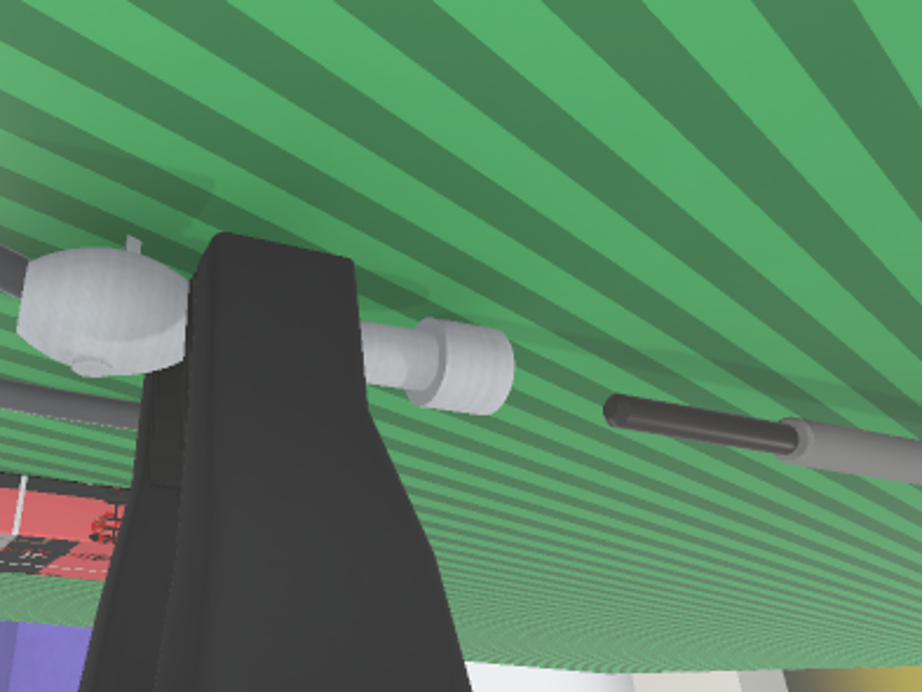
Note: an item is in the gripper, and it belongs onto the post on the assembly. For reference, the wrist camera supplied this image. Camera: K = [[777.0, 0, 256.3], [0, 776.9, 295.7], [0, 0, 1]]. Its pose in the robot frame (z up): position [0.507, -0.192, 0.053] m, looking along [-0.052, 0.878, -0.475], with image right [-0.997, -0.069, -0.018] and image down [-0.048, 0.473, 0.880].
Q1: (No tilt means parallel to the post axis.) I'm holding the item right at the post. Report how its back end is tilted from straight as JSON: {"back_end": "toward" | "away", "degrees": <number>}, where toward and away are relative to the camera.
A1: {"back_end": "away", "degrees": 2}
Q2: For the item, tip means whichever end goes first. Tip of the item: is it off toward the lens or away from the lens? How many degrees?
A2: Toward the lens, 2°
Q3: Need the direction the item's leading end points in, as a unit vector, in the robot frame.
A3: [-0.97, 0.25, 0.00]
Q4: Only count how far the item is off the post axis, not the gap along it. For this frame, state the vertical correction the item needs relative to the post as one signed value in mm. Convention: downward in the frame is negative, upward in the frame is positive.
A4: -2 mm
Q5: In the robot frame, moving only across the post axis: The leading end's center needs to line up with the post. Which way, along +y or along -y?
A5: +y
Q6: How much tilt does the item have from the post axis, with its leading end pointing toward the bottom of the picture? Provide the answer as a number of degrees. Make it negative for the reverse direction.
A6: -1
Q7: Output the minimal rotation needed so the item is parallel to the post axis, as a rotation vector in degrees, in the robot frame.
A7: [0, 0, -2]
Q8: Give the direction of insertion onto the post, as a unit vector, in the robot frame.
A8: [-0.96, 0.29, 0.00]
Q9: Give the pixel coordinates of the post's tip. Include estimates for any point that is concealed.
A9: (609, 409)
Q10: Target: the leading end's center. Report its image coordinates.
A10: (489, 371)
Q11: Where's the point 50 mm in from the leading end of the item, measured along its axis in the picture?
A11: (131, 314)
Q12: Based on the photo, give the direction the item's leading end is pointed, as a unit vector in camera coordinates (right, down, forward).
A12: [0.95, 0.17, 0.27]
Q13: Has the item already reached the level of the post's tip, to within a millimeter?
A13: no
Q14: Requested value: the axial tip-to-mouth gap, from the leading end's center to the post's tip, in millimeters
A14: 22 mm
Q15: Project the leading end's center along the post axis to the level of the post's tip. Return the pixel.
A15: (615, 394)
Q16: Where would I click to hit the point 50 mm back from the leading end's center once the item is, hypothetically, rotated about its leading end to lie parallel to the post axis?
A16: (135, 308)
